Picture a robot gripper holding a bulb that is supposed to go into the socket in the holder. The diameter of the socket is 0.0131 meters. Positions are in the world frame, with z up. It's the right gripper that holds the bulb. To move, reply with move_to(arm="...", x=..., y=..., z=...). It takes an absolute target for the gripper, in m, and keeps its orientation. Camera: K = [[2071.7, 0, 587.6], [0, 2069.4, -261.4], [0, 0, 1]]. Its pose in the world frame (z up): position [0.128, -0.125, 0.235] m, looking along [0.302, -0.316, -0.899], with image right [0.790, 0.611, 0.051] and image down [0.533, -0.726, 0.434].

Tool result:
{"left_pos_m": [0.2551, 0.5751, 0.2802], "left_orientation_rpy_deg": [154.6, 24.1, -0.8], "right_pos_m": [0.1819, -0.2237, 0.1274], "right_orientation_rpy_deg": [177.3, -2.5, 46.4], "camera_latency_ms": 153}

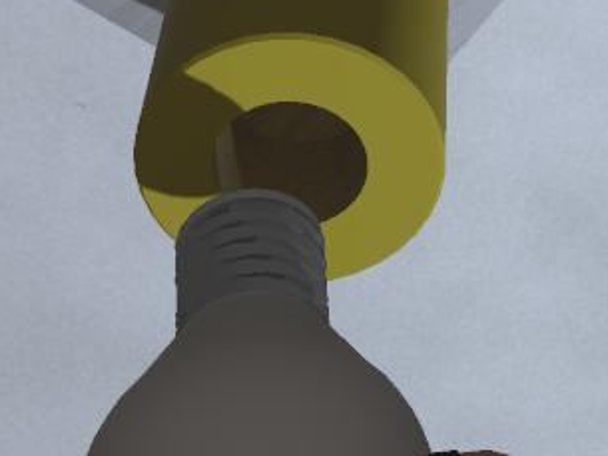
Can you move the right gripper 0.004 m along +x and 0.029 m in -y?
move_to(arm="right", x=0.1859, y=-0.2527, z=0.1274)
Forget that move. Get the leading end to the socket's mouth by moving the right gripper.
move_to(arm="right", x=0.1833, y=-0.2213, z=0.1192)
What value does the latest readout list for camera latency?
153 ms
